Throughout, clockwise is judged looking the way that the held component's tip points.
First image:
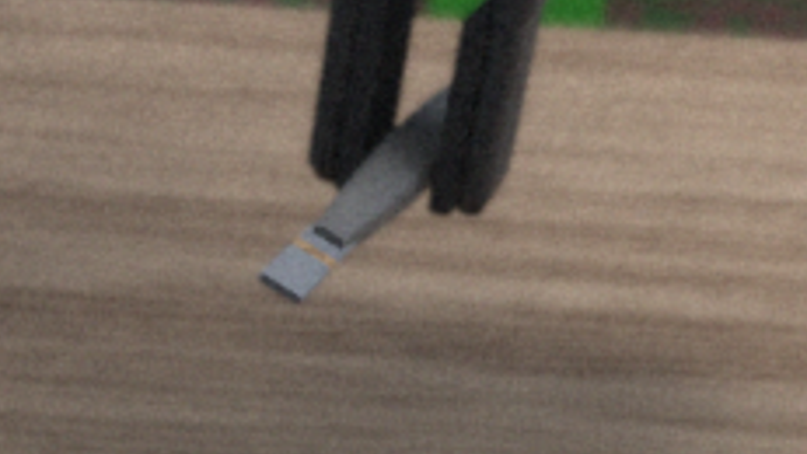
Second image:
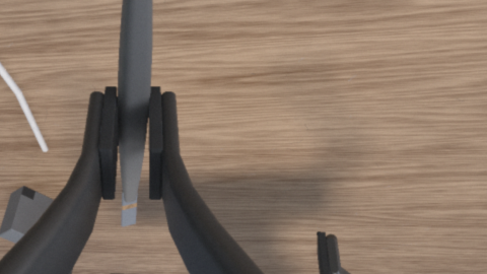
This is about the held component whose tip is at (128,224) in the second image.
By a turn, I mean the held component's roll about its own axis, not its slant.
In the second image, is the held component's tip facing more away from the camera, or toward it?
Away
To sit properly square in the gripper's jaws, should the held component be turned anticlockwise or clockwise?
Clockwise
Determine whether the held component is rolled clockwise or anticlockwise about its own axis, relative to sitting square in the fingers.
Anticlockwise
